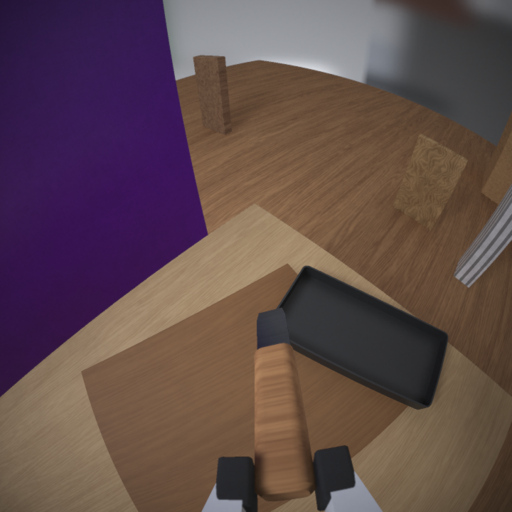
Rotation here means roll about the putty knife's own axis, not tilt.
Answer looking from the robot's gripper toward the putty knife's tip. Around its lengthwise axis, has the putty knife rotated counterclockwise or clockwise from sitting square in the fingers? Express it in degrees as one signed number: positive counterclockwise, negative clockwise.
10
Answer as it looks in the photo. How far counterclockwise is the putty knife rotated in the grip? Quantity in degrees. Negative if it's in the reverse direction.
10
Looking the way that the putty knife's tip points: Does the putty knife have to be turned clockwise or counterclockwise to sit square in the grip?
clockwise
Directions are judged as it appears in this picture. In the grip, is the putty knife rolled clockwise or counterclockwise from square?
counterclockwise
